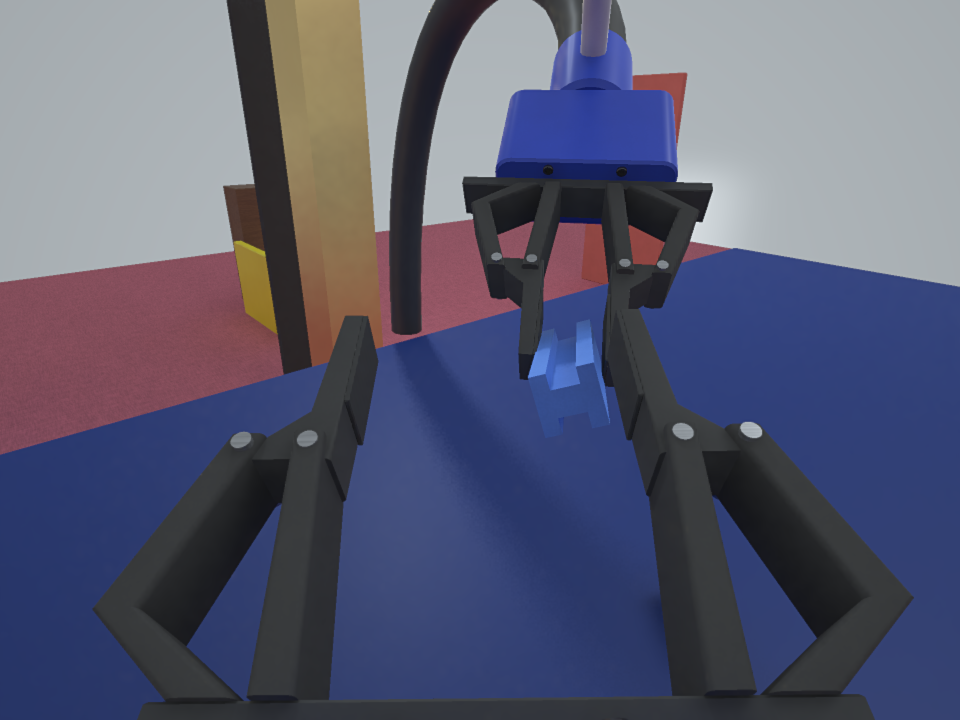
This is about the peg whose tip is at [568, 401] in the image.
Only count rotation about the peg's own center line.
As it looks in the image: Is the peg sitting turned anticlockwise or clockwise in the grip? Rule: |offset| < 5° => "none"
anticlockwise

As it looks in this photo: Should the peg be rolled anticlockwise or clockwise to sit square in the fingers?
clockwise
